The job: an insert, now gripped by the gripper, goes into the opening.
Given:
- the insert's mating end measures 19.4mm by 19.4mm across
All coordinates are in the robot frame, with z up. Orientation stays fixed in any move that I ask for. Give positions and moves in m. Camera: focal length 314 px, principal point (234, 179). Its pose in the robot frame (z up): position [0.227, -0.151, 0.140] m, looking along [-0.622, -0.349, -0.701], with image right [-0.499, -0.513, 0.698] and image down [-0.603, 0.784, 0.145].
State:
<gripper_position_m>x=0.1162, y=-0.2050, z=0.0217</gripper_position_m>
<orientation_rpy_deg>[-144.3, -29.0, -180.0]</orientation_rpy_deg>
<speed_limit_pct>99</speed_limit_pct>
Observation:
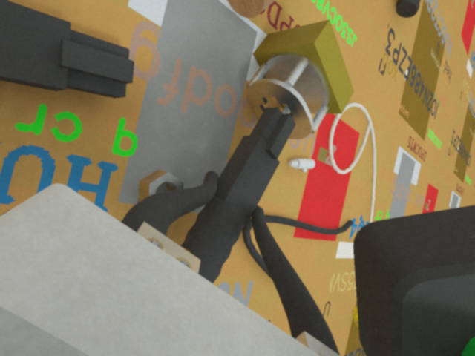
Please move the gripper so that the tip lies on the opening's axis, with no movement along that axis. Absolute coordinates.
x=0.1183, y=-0.2050, z=0.0174
